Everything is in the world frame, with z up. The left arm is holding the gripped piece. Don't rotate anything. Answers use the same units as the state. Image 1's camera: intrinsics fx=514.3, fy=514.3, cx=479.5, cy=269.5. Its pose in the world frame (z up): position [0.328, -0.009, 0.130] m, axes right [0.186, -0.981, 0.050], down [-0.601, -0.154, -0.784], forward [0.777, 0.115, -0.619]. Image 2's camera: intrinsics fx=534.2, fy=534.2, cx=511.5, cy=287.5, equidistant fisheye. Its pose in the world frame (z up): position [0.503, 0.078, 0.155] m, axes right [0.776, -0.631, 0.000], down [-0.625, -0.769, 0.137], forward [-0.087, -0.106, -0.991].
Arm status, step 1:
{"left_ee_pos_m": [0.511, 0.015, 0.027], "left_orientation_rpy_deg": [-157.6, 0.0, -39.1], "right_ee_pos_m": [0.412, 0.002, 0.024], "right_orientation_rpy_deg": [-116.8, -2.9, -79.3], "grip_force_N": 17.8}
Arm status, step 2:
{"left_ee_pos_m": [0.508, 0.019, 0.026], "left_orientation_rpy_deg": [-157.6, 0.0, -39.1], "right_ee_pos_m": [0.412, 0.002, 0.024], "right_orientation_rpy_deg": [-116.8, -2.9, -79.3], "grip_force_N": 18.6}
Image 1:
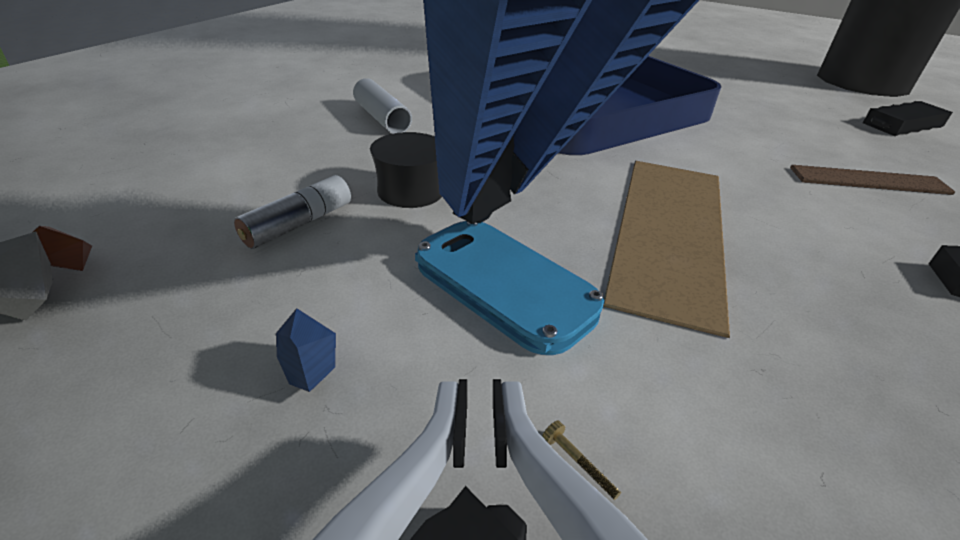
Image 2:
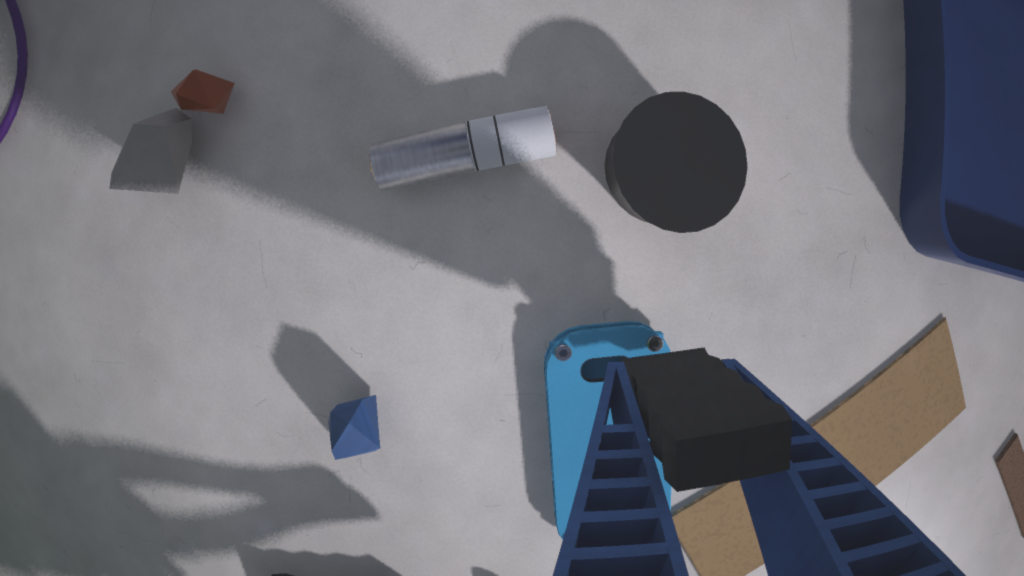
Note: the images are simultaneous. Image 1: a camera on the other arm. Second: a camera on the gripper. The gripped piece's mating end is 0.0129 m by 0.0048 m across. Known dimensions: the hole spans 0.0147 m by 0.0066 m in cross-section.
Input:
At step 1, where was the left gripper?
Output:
[0.511, 0.015, 0.027]
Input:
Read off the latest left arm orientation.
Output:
[-157.6, 0.0, -39.1]
